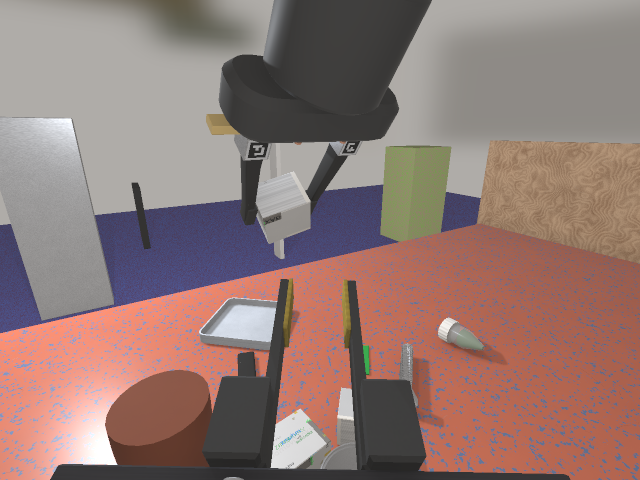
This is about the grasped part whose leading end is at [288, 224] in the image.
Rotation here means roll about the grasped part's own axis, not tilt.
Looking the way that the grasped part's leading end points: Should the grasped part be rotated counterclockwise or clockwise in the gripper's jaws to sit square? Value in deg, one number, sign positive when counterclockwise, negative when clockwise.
19.1

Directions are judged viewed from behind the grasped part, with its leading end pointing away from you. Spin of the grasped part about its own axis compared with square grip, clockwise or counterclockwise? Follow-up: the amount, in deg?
clockwise, 19.1°
